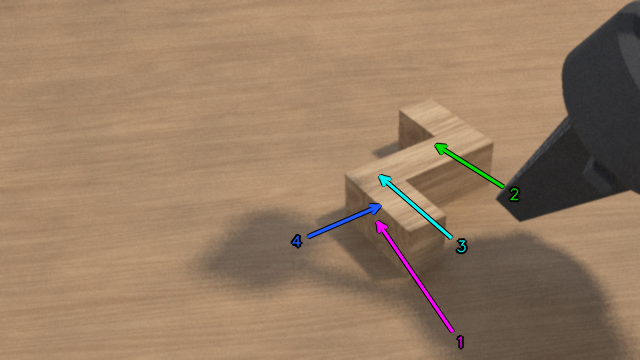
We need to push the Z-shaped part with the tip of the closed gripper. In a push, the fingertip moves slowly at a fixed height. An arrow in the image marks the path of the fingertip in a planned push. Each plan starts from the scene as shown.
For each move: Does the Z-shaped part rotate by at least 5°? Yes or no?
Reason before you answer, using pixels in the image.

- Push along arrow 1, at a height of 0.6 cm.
Center of mass: (419, 179)
Path: (452, 330) to (378, 222)
Looking along the push, its line passes 3.3 cm left of the center of mass.
Pushing on the left turns it clockwise.
Answer: Yes

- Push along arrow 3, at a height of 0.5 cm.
Center of mass: (419, 179)
Path: (450, 237) to (380, 176)
Looking along the push, its line passes 0.9 cm left of the center of mass.
Pushing on the left turns it clockwise.
Answer: Yes
